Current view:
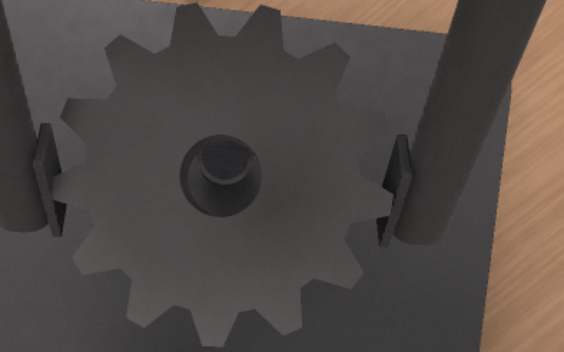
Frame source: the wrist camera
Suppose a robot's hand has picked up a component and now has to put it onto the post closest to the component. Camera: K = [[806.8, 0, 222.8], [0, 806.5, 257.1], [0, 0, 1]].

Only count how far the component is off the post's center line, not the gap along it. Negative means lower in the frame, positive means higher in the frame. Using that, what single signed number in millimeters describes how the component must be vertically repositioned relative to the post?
+7.2 mm
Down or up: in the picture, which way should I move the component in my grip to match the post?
up
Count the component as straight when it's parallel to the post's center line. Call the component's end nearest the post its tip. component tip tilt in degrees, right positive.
3
